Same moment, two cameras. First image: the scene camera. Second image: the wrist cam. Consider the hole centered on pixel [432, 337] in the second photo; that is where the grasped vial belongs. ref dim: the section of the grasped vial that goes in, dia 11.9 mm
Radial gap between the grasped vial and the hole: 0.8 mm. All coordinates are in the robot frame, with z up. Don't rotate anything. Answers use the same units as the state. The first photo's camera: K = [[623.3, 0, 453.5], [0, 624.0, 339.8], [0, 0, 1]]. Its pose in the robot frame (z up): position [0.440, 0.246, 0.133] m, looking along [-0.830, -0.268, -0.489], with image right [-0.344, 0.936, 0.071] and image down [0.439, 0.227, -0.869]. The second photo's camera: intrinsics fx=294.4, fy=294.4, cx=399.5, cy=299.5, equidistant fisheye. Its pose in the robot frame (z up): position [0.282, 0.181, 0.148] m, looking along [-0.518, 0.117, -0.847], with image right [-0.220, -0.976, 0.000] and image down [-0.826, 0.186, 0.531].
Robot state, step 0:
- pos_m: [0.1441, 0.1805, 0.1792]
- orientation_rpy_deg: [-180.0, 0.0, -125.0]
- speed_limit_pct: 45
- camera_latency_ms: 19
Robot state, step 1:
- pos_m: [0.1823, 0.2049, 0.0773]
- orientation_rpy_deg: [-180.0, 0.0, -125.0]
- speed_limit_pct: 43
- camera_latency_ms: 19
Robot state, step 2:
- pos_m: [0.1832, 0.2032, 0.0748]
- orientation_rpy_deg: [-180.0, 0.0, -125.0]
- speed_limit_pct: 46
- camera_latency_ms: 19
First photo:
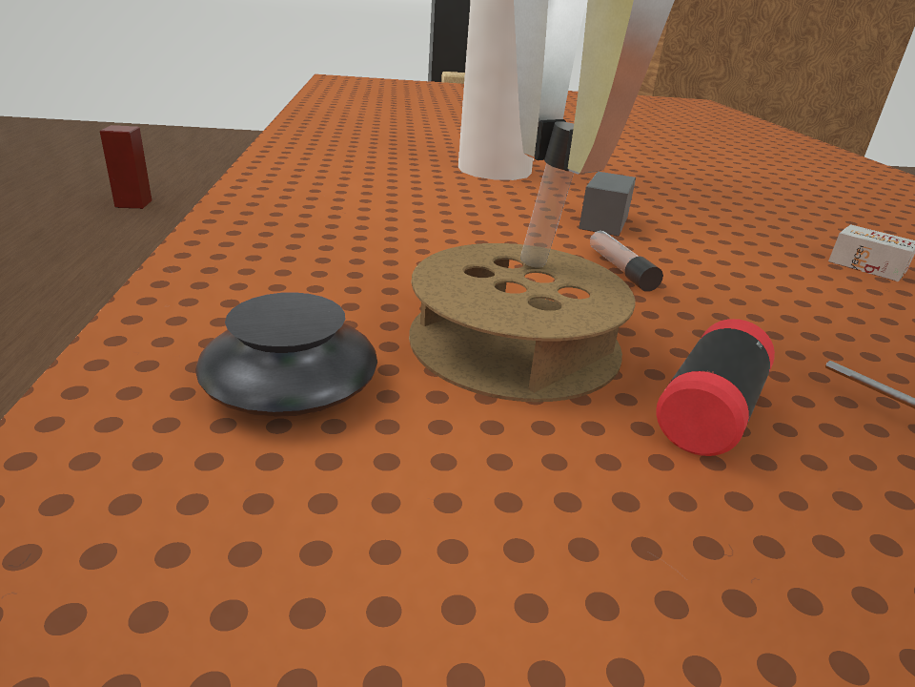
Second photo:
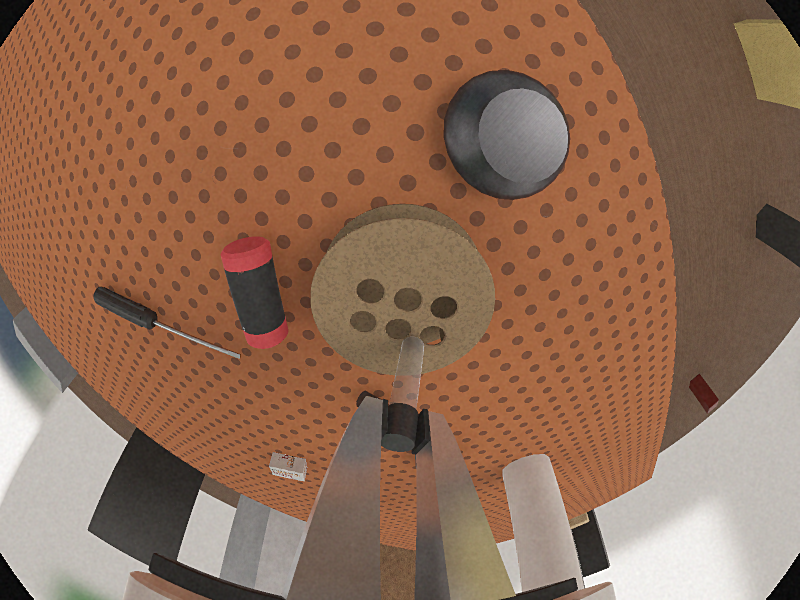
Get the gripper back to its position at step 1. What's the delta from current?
[-0.0009, 0.0017, 0.0025]
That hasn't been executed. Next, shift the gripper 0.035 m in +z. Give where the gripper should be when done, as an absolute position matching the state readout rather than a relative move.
[0.1832, 0.2032, 0.1098]
